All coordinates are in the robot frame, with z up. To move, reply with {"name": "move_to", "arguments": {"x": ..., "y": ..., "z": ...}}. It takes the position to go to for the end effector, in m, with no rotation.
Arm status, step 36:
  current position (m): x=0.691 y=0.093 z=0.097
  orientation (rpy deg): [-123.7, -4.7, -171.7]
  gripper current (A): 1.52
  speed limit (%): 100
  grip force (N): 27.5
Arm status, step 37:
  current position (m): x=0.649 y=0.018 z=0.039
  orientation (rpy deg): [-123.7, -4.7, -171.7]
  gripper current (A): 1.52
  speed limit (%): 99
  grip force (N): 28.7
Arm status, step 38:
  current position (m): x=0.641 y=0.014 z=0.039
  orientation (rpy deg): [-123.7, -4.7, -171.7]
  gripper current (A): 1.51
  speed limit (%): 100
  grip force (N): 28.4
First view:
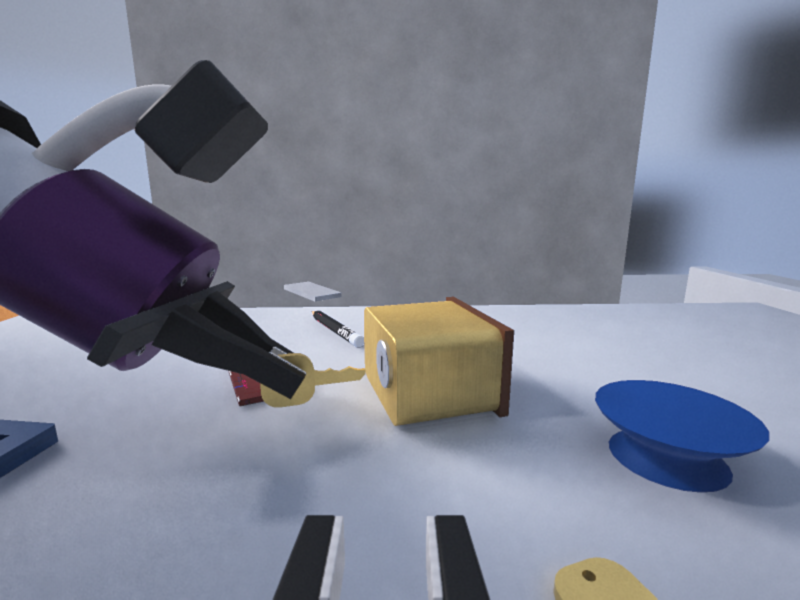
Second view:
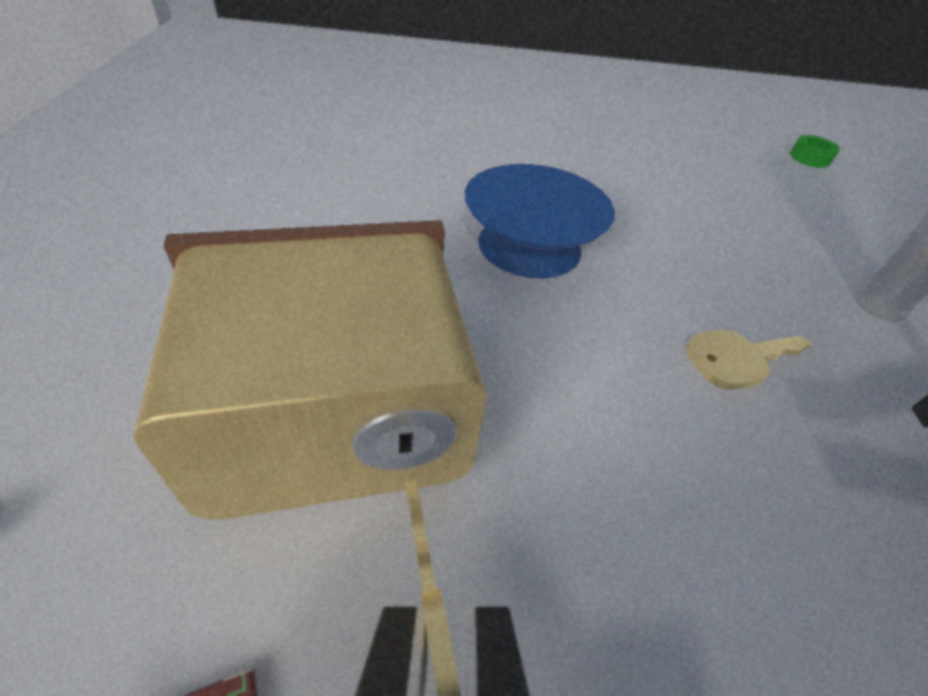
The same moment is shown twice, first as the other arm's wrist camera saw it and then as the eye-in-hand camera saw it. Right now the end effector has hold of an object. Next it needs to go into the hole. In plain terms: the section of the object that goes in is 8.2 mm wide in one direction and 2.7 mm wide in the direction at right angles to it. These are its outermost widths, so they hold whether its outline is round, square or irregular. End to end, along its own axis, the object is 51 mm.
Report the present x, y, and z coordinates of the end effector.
x=0.641 y=0.014 z=0.039
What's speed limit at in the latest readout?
100%
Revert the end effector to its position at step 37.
{"name": "move_to", "arguments": {"x": 0.649, "y": 0.018, "z": 0.039}}
